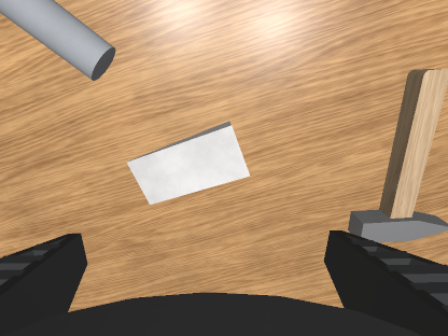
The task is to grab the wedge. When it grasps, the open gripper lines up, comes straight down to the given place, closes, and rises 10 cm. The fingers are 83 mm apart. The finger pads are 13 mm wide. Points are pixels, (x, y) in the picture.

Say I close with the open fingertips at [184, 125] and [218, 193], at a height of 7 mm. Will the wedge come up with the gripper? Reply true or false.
true
